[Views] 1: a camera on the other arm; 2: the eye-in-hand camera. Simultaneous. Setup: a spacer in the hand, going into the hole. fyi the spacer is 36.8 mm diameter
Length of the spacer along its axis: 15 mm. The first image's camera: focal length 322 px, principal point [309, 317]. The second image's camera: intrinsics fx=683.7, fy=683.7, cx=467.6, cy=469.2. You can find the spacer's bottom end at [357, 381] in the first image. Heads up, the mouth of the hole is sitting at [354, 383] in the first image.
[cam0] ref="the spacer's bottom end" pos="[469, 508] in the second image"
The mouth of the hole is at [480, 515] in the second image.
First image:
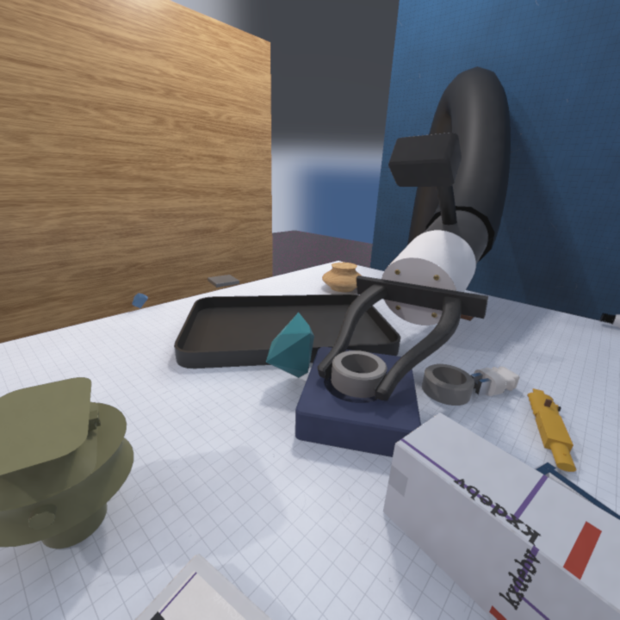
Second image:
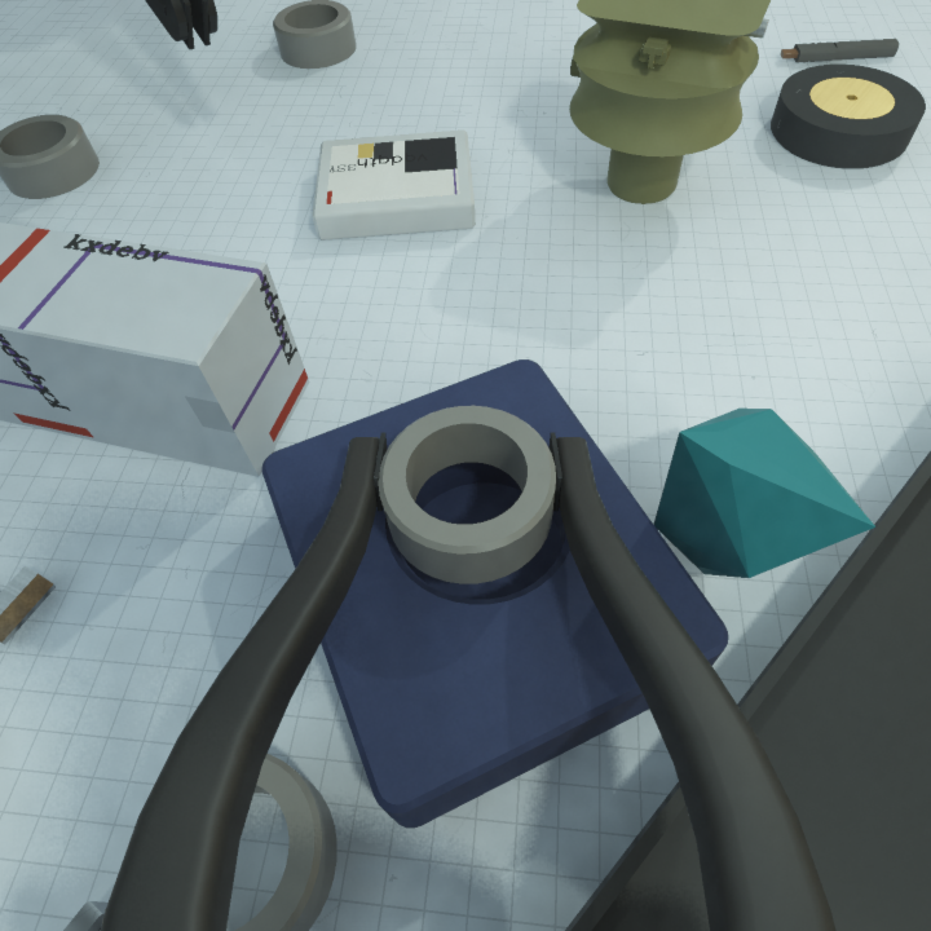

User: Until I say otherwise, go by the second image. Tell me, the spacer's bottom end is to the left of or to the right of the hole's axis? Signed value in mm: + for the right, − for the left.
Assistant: -2.2

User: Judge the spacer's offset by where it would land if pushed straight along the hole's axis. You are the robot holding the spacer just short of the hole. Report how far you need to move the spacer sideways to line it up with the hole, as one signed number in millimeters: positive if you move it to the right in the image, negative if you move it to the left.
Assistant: +2.2 mm
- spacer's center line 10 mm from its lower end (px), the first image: [358, 369]
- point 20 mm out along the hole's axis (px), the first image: [357, 358]
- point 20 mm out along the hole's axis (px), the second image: [476, 465]
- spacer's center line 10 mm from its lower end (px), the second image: [467, 483]
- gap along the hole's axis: 2.9 mm
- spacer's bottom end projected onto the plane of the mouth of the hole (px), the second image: [470, 514]
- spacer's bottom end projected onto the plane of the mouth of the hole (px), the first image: [357, 384]
